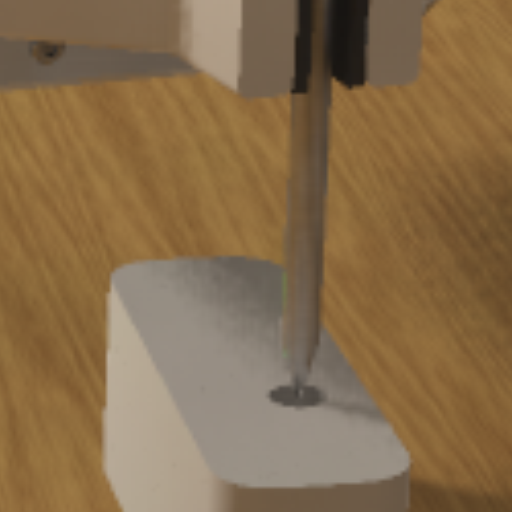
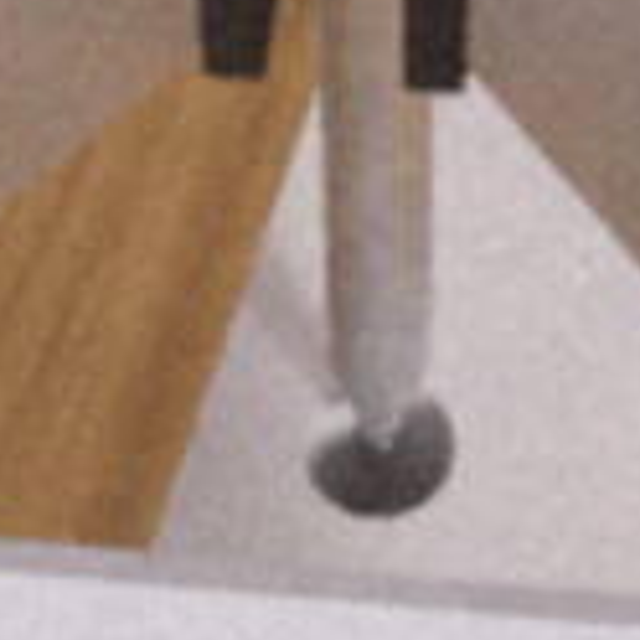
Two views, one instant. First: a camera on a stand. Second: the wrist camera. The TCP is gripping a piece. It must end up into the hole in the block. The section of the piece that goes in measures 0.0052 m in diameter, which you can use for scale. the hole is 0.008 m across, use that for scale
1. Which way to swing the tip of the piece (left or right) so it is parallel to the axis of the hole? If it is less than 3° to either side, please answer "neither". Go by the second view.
neither
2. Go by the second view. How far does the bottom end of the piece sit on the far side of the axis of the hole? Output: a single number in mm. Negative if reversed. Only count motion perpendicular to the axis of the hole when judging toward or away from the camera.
0.0
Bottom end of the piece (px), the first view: [297, 395]
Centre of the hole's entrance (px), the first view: [298, 396]
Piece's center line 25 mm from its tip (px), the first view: [305, 218]
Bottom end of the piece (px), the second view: [380, 444]
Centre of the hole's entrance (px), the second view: [378, 446]
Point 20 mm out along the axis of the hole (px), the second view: [376, 189]
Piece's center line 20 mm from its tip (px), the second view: [377, 189]
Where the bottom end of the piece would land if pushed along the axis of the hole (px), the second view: [380, 446]
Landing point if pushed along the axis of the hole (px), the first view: [297, 396]
